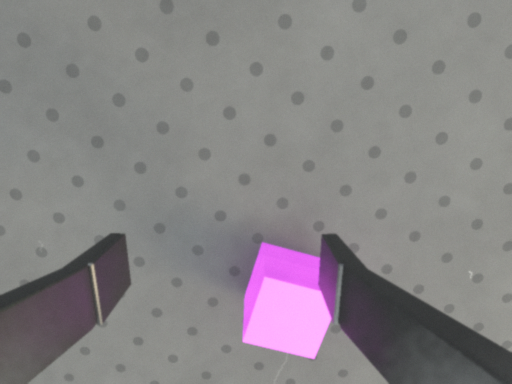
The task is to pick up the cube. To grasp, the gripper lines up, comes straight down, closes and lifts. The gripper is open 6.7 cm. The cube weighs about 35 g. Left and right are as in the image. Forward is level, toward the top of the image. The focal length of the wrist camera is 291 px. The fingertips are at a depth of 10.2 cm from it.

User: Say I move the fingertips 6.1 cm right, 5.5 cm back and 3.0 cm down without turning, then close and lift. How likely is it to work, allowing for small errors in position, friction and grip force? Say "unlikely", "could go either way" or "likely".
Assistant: unlikely

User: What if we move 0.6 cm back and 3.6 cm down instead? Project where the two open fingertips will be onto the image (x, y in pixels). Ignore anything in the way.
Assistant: (161, 234) and (302, 235)

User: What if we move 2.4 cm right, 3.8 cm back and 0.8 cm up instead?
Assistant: (199, 364) and (384, 364)

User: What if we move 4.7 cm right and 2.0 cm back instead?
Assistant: (263, 307) and (443, 307)

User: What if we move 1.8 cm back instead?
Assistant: (134, 303) and (316, 303)

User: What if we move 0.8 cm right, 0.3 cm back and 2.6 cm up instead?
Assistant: (121, 316) and (369, 316)

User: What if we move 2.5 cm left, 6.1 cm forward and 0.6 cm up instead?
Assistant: (3, 71) and (245, 73)
